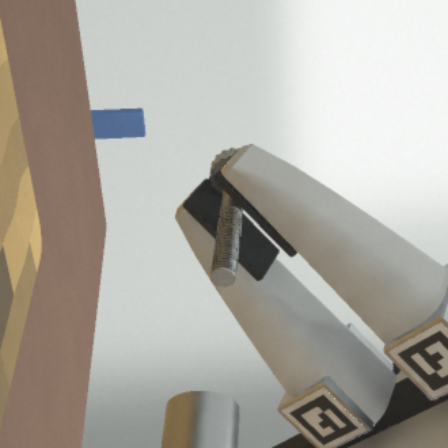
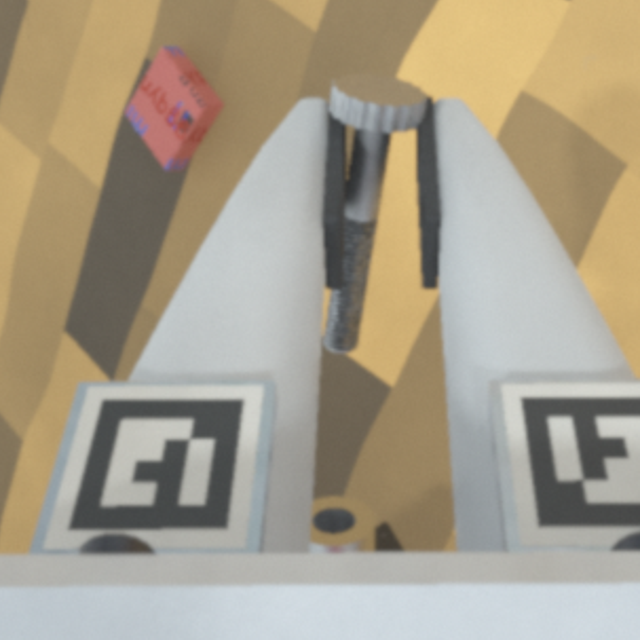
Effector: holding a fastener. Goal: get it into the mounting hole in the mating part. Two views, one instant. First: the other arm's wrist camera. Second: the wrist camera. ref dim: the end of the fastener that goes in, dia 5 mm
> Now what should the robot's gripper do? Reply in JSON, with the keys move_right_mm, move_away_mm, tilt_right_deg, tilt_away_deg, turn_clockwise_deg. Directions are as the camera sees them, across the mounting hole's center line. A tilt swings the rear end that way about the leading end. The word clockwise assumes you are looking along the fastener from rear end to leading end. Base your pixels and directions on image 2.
{"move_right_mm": -0.9, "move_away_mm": 2.5, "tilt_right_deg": -8, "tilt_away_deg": 8, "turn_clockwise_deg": 0}
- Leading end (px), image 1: [222, 278]
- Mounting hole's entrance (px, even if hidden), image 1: [203, 409]
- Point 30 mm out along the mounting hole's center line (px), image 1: [215, 267]
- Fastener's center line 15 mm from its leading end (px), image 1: [229, 230]
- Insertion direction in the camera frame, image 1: [0.02, 0.77, -0.63]
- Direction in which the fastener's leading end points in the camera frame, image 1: [0.01, 0.64, -0.77]
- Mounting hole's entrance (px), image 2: [334, 520]
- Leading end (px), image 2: [340, 343]
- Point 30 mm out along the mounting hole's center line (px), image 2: [333, 332]
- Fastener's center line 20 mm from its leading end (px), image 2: [360, 214]
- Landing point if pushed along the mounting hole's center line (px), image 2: [340, 530]
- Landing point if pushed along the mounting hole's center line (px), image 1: [211, 416]
